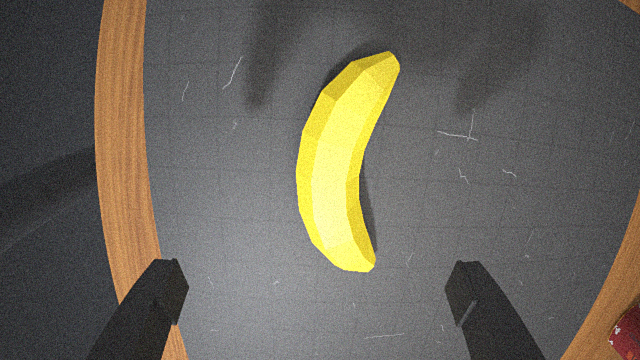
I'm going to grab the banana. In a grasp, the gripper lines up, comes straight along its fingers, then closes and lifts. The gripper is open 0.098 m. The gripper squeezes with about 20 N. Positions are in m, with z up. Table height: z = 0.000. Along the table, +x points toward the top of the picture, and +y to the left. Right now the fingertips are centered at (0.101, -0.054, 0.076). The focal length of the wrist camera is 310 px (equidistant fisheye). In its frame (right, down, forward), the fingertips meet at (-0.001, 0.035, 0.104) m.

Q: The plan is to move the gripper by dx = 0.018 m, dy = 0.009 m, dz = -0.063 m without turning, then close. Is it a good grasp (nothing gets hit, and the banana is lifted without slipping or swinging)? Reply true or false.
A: true

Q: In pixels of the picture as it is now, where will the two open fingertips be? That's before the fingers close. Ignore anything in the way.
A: (207, 174) and (394, 176)

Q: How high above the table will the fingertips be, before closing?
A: 0.014 m
